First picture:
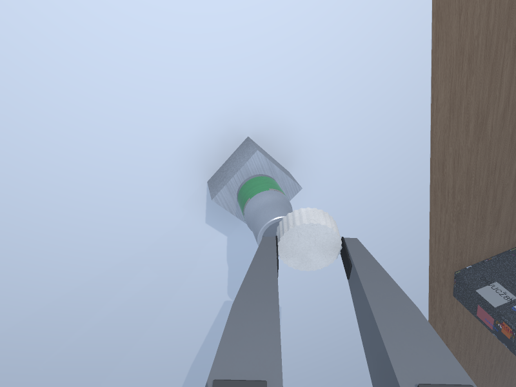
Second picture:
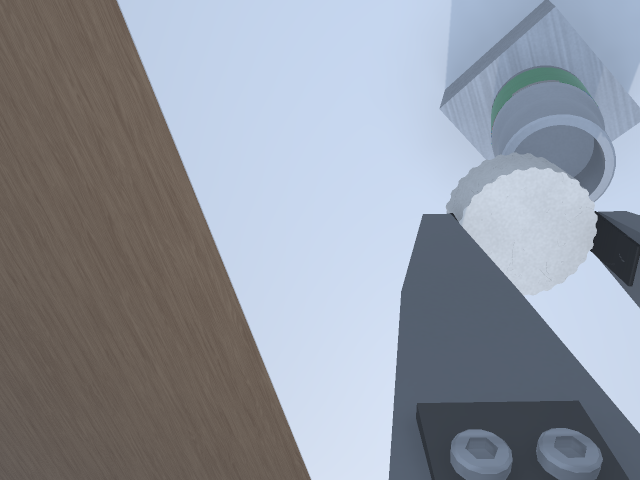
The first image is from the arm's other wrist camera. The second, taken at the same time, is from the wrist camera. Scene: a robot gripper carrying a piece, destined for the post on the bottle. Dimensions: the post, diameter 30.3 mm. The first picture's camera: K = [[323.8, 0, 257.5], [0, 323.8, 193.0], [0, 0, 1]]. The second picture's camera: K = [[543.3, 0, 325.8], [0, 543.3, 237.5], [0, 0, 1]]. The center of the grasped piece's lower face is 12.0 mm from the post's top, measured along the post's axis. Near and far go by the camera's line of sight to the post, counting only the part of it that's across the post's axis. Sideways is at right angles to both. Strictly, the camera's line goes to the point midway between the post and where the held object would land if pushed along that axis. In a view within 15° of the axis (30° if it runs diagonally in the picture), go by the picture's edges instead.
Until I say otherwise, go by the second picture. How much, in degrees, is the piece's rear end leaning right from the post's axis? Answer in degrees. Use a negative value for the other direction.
15.8

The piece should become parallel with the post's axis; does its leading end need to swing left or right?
Right

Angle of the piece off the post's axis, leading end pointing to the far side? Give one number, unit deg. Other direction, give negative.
0.0
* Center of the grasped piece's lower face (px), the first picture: (306,232)

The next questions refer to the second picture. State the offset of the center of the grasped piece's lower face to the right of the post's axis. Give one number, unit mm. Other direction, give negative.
-14

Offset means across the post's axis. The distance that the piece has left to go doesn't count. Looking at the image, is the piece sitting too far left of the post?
Yes
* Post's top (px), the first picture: (281,237)
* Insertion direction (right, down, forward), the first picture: [-0.24, -0.46, 0.86]
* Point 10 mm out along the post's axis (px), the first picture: (286,247)
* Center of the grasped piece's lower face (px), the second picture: (508,215)
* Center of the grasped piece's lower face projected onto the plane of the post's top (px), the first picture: (299,221)

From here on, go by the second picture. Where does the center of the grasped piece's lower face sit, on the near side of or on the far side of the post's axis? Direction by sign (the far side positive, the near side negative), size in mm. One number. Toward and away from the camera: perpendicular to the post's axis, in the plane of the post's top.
6

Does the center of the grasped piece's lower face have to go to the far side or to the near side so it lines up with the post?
Near side
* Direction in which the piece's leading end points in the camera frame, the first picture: [0.02, -0.54, 0.84]
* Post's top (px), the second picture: (555,168)
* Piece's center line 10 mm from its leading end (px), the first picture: (308,243)
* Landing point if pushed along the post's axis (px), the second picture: (507,198)
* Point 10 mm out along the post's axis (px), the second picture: (559,182)
